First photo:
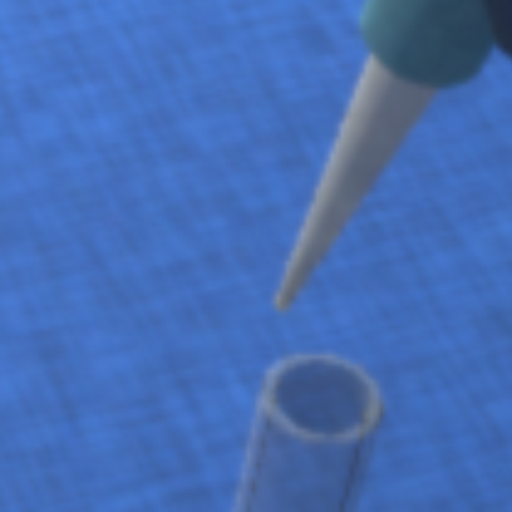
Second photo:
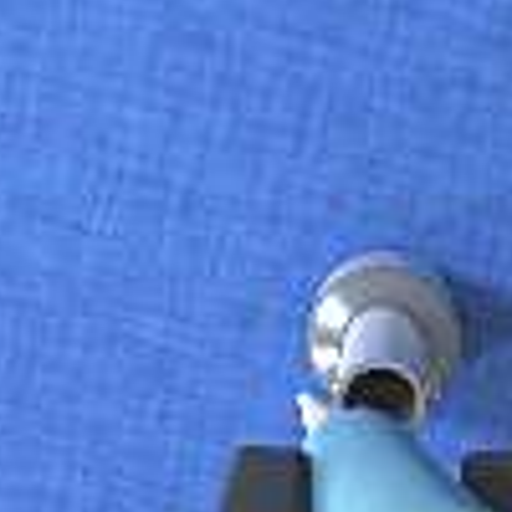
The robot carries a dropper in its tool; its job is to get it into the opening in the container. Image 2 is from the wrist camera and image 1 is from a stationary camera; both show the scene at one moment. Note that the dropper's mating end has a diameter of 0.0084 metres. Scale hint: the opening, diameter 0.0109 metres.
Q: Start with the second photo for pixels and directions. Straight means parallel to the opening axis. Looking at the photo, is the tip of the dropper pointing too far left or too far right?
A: It's pointing too far left.
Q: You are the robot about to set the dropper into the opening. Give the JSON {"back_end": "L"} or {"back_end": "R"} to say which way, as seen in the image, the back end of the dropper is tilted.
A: {"back_end": "R"}
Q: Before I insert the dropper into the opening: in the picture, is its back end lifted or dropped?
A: Lifted
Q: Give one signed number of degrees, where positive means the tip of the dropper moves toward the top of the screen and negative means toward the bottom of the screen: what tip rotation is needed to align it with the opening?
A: 3
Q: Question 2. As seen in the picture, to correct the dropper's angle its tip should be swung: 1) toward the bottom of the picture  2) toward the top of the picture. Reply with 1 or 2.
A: 2
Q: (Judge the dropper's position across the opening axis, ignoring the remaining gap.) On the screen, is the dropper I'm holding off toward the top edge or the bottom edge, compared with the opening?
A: top
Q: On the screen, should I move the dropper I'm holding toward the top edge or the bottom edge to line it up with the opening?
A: bottom
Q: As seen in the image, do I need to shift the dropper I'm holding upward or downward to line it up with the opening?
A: downward
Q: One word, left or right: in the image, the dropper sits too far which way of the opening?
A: left
